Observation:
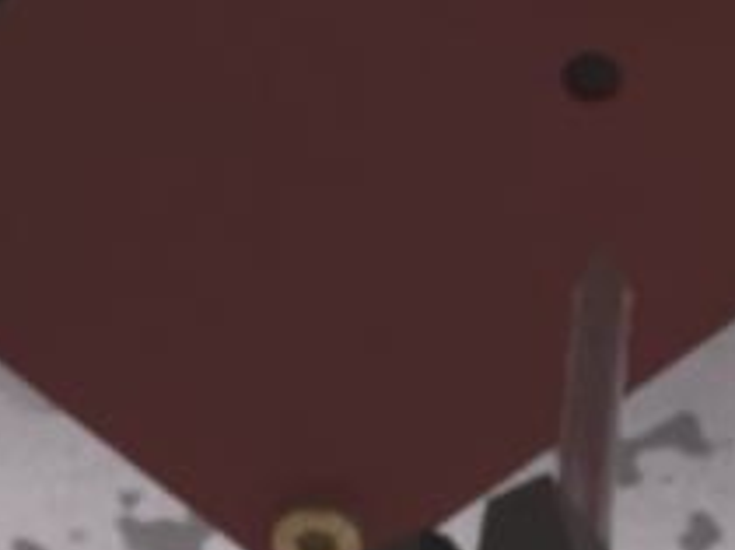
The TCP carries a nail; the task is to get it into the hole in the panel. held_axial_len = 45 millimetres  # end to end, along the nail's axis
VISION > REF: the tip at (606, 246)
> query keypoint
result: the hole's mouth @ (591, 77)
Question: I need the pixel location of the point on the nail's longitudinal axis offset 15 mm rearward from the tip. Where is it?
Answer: (592, 413)
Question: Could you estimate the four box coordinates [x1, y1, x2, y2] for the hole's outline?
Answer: [561, 51, 622, 103]
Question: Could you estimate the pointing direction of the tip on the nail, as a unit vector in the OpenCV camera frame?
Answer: [0.09, -0.66, 0.75]
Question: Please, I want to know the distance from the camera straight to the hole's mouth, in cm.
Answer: 16.5 cm
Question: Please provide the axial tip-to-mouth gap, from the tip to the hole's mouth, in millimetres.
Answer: 12.2
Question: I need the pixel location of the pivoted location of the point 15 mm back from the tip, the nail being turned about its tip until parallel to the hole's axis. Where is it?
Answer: (604, 408)
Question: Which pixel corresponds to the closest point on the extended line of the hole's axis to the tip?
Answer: (589, 191)
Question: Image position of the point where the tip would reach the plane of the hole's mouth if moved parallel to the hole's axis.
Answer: (608, 131)
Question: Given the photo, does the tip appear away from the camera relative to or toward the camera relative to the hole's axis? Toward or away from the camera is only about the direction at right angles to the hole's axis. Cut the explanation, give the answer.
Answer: Away
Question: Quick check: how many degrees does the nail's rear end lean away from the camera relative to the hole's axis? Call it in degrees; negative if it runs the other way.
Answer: 1
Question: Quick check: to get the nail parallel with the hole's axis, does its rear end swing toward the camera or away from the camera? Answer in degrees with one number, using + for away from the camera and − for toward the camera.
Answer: -1
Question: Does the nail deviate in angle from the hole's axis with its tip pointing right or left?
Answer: Right
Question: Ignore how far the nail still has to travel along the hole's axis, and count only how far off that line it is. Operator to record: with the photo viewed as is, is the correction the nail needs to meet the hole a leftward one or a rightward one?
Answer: Leftward
